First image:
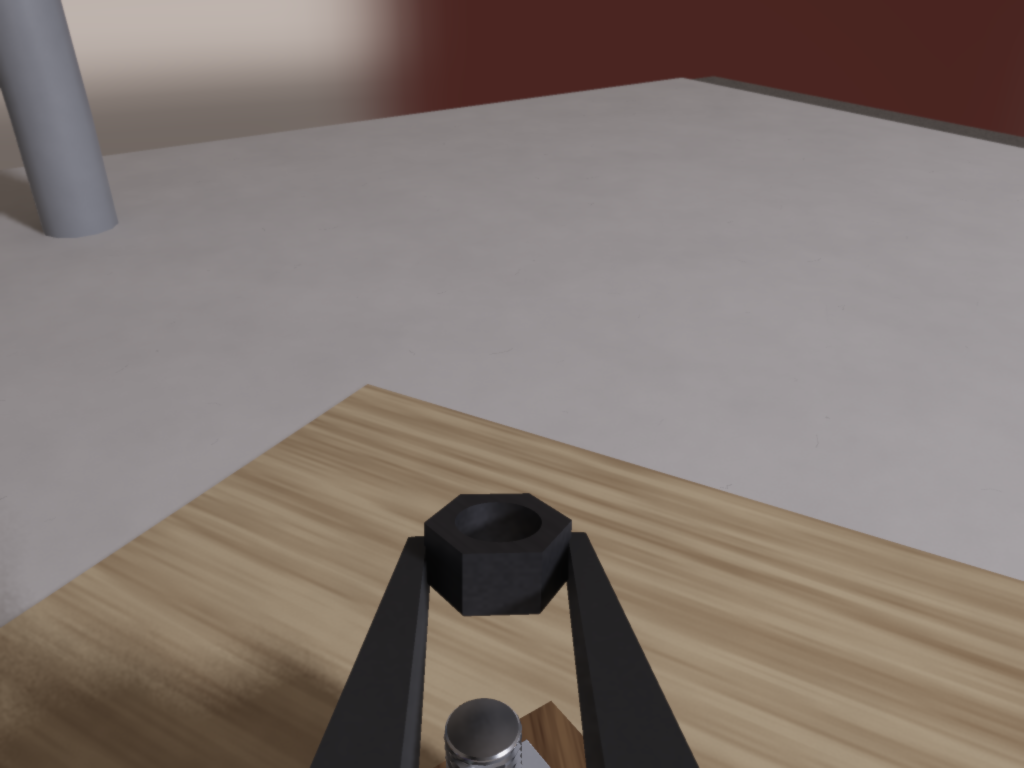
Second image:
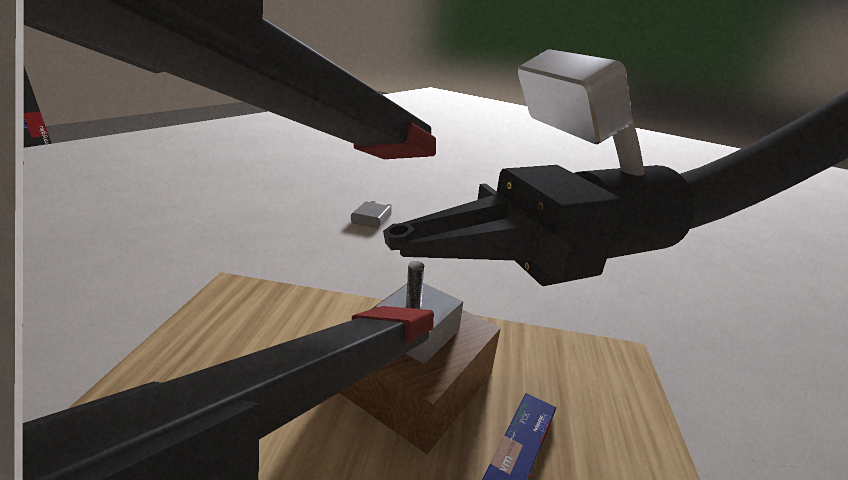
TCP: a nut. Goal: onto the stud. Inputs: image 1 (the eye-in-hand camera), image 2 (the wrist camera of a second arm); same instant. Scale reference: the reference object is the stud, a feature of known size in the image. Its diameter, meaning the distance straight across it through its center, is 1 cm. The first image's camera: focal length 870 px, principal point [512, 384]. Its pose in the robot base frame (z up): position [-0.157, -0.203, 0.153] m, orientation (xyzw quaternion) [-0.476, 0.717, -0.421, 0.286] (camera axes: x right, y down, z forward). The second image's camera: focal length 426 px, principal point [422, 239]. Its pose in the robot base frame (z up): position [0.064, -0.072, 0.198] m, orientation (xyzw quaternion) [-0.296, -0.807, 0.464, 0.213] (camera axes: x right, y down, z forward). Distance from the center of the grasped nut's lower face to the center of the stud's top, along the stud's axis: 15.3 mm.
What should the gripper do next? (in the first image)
Tilt the nut's top 2 degrees to the left and 11 degrees toward the viewer, pivoting on its bottom. Shift the nut 2 mm to the left and 10 mm toward the viewer. Then slide it straight on.
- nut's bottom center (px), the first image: [497, 581]
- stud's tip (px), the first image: [482, 726]
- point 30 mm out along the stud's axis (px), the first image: [475, 538]
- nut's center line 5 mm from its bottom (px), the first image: [498, 546]
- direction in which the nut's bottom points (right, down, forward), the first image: [-0.02, 0.95, 0.31]
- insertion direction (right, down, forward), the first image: [0.01, 0.88, 0.48]
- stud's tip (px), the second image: [416, 264]
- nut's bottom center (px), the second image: [400, 242]
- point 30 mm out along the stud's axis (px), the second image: [419, 219]
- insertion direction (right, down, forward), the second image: [-0.07, 0.88, 0.48]
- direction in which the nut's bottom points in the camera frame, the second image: [0.12, 0.85, 0.51]
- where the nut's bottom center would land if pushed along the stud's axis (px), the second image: [399, 265]
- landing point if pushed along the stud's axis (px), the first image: [499, 667]

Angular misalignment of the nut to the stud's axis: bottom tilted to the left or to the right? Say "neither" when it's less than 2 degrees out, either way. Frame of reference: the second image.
right

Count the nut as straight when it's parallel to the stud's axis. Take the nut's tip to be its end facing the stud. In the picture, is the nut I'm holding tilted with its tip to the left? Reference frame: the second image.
No

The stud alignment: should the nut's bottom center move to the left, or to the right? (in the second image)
right

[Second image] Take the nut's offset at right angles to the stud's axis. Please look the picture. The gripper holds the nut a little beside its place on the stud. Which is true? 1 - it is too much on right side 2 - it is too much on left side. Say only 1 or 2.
2

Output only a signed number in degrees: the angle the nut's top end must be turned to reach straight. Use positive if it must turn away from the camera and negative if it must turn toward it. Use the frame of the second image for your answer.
2
